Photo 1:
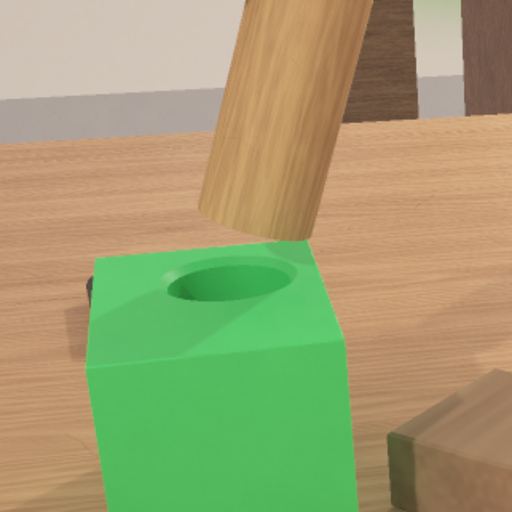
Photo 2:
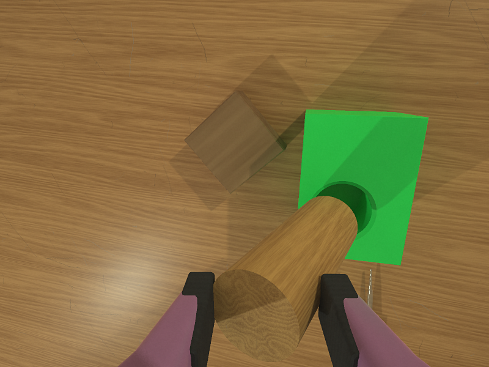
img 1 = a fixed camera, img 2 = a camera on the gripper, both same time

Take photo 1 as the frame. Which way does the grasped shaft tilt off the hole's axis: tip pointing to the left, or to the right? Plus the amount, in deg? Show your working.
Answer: Tip at [255, 220]
50 mm back along its center line: [302, 31]
If it were straight, that would be at [235, 24]
The difference has a component of 66.3 px to the right
At about 4.11 px/mm, that's 66.3 / 4.11 = 16.1 mm
Its rear end leans asin(16.1 / 50) = 19° that way, so its tip points to the left
Answer: 19° left
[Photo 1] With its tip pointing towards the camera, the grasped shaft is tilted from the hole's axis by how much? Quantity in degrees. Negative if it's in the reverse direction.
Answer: 1
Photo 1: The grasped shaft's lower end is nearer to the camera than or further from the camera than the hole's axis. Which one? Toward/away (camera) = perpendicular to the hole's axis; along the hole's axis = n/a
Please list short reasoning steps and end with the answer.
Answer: Photo 1: tip at [255, 220], hole at [228, 277]
Photo 2: tip at [326, 224], hole at [341, 212]
Let g be the gap along the axis, d the offset away from photo 1's camera, and s the offset to the right in photo 1
s ≈ 8.3 mm
In photo 1 it looks 14.1 mm out along the axis: 0.95 g + 0.32 d = 14.1
In photo 2 it looks 4.0 mm out along the axis: 0.36 g + 0.86 d - 0.36 s = 4.0
Solving: g = 14.1 mm, d = 2.2 mm
Answer: further
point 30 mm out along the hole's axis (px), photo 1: [216, 165]
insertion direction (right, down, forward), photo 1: [0.01, 0.91, 0.40]
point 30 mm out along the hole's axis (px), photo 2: [348, 236]
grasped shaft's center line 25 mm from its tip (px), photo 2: [310, 243]
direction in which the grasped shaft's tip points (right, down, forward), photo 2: [0.51, -0.24, 0.83]
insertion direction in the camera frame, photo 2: [0.20, -0.27, 0.94]
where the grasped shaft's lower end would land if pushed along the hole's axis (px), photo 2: [325, 214]
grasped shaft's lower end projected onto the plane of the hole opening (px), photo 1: [260, 272]
